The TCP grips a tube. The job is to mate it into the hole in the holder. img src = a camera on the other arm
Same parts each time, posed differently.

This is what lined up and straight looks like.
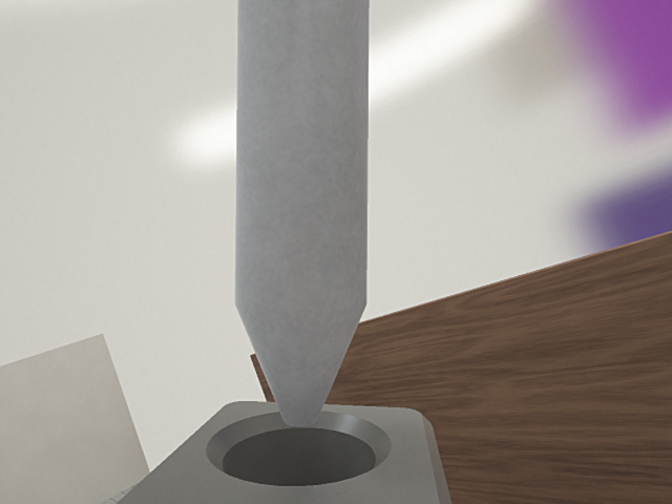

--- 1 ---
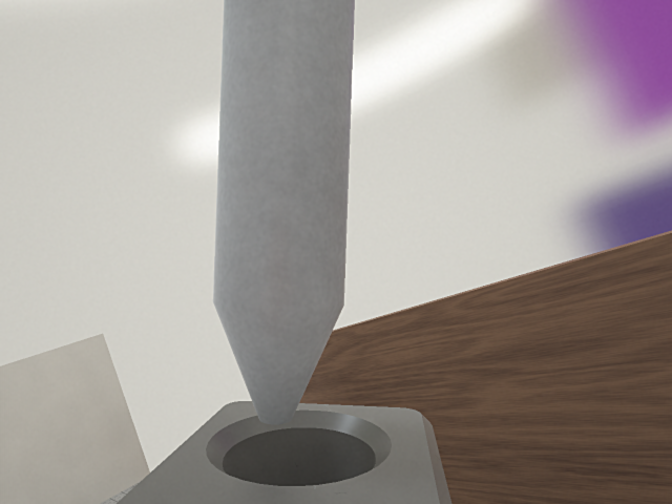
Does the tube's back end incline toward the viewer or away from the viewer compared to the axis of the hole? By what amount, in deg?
0°
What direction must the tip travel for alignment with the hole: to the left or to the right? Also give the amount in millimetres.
Right, 3.3 mm
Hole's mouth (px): [300, 440]

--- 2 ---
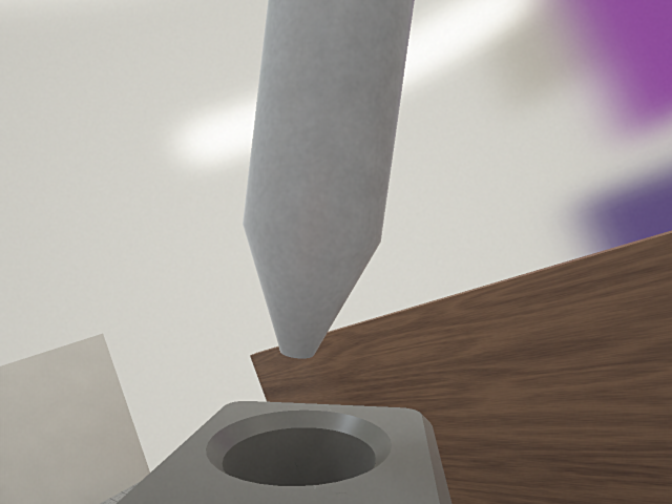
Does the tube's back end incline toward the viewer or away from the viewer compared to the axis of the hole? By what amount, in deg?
Toward, 6°
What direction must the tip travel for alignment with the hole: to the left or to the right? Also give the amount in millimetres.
Right, 0.5 mm
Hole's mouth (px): [300, 440]

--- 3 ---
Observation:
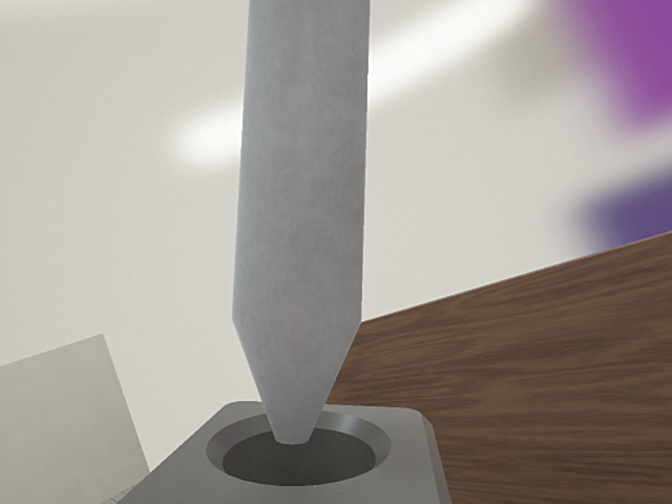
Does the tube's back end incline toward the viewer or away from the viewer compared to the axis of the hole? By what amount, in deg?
Away, 5°
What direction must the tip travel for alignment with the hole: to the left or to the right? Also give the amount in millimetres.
Right, 1.1 mm
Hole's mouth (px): [300, 440]

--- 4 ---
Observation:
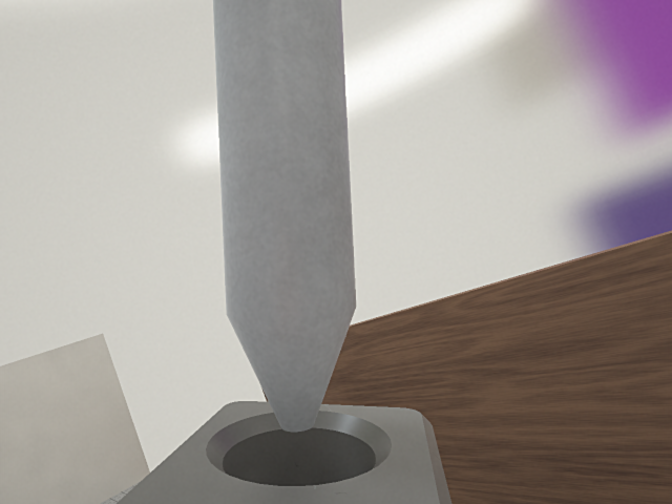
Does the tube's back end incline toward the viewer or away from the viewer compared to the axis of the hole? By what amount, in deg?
Away, 1°
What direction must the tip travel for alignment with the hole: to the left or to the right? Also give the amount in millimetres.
Right, 0.4 mm
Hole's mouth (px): [300, 440]

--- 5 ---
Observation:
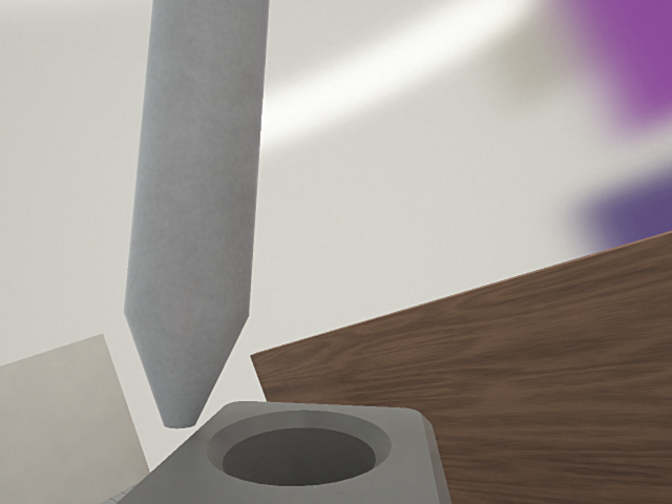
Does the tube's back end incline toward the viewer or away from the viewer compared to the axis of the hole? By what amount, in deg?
Away, 5°
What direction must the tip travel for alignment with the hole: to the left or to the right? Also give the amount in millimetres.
Right, 16.1 mm
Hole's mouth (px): [300, 440]

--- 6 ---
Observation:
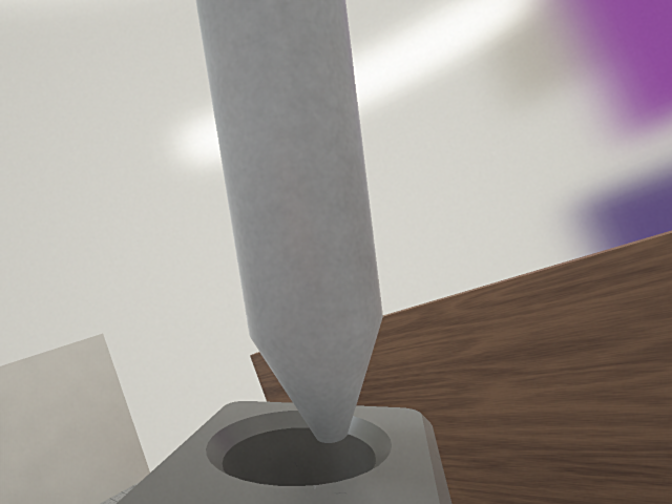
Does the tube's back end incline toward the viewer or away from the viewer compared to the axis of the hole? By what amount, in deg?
Toward, 8°
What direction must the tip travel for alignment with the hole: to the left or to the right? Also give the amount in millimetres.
Left, 4.2 mm
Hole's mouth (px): [300, 440]

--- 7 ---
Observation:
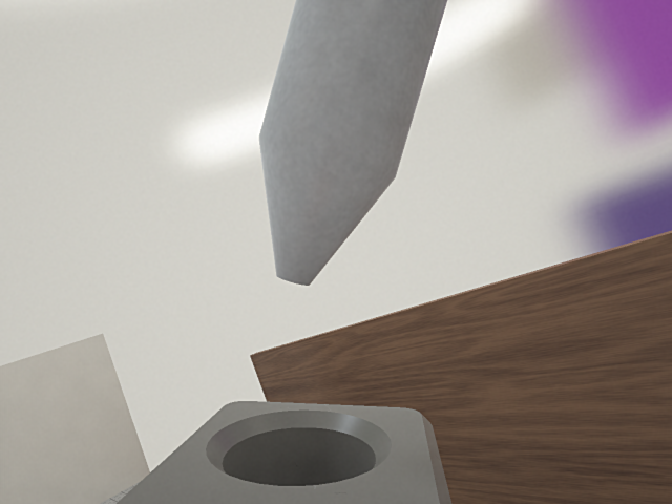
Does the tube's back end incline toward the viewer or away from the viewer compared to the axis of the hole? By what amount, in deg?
Toward, 6°
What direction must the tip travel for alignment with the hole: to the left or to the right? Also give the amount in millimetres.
Right, 1.1 mm
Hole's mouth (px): [300, 440]
